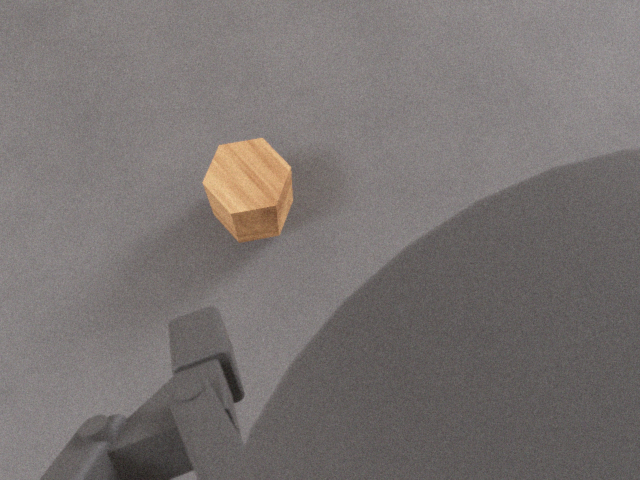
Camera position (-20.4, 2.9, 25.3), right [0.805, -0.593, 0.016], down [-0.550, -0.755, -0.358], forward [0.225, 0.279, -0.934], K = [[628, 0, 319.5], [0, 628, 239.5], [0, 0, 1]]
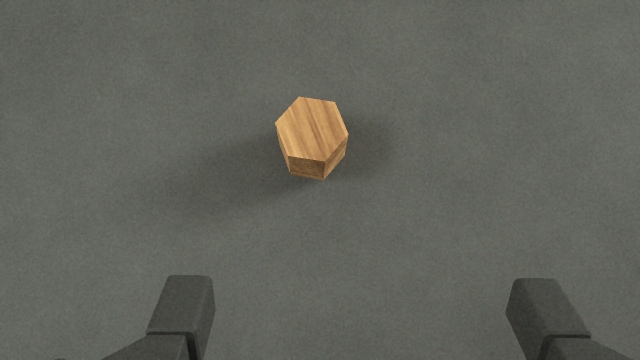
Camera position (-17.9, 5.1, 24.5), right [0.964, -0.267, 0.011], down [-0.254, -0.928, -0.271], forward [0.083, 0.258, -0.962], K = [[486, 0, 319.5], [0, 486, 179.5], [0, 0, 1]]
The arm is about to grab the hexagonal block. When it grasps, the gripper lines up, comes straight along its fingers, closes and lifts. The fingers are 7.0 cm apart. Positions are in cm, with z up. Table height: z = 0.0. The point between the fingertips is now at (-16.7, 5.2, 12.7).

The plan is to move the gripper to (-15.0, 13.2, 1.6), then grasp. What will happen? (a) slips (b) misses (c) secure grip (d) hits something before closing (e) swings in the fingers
c
